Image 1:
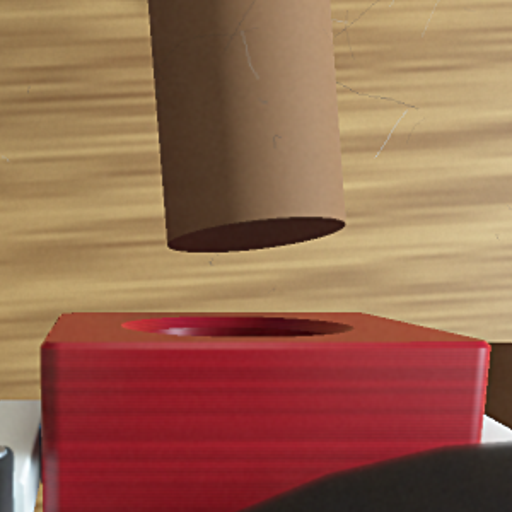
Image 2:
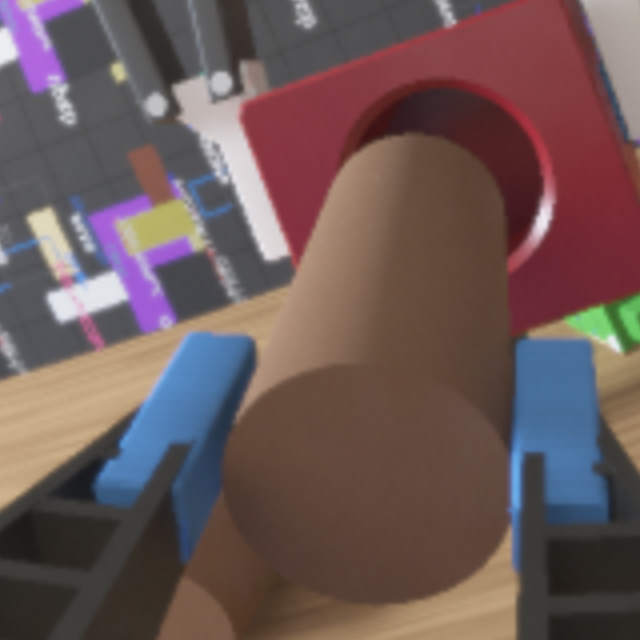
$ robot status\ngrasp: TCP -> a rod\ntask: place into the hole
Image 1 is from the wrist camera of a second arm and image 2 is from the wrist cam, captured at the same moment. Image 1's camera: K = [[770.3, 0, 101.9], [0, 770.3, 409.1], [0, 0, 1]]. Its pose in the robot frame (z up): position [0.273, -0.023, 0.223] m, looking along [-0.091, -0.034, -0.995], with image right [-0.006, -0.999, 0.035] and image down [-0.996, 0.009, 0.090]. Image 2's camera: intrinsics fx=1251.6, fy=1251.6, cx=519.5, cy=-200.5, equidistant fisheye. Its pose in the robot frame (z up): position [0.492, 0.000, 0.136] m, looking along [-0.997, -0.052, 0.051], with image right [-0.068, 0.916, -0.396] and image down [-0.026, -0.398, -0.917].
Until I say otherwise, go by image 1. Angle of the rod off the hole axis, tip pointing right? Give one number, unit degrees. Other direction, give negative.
6
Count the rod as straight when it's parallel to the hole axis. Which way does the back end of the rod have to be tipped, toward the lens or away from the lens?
Toward the lens
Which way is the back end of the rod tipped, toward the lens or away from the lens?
Away from the lens
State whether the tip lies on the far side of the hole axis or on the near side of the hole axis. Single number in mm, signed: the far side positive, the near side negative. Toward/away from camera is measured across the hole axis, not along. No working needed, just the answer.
2.7
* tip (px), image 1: (254, 236)
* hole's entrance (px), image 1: (234, 325)
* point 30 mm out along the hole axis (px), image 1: (240, 144)
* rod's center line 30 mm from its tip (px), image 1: (241, 60)
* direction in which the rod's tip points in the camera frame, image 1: [0.08, 1.00, 0.04]
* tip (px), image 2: (415, 219)
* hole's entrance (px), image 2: (443, 186)
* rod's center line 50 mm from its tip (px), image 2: (393, 340)
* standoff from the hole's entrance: 15.1 mm
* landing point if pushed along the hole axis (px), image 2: (431, 202)
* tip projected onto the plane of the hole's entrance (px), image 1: (251, 324)
